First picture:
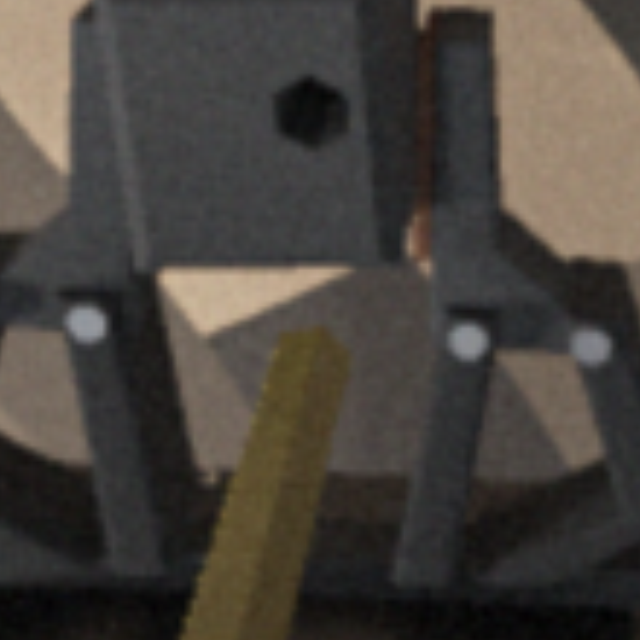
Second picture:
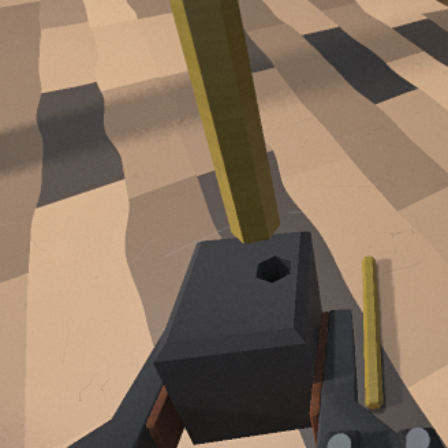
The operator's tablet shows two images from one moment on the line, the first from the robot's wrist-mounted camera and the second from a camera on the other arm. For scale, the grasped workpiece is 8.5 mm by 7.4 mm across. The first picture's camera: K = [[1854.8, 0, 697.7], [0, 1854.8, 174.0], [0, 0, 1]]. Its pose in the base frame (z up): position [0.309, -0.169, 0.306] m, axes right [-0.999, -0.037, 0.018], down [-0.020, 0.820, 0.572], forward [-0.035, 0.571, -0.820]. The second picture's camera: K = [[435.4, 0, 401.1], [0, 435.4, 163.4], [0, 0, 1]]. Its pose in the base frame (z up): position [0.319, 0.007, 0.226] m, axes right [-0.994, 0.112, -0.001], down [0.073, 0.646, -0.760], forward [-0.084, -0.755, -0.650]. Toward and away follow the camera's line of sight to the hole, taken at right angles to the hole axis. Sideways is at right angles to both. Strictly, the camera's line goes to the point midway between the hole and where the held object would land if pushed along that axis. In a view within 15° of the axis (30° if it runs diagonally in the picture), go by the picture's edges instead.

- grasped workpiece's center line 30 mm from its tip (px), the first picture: [259, 546]
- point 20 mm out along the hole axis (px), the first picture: [281, 198]
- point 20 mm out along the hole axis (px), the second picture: [259, 201]
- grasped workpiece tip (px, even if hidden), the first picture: [312, 357]

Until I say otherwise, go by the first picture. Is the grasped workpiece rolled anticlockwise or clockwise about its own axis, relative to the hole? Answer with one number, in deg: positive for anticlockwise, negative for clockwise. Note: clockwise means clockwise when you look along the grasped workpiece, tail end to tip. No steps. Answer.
-21

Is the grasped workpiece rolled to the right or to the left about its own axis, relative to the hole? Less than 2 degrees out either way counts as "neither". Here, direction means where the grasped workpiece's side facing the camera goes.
right
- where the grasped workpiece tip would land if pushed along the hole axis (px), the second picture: [277, 320]
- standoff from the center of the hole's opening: 24.6 mm
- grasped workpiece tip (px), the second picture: [256, 230]
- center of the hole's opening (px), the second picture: [274, 268]
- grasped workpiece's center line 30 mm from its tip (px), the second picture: [220, 72]
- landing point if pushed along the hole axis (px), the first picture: [344, 240]
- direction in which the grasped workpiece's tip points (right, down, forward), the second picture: [0.00, 0.85, 0.53]

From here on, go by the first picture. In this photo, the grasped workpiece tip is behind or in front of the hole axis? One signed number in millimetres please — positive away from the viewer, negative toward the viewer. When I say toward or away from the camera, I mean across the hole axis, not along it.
13.7
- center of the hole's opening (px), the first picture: [311, 113]

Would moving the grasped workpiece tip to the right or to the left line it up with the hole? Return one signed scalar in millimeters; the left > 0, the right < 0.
7.4

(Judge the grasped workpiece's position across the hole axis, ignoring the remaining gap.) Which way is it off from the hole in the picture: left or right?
Right
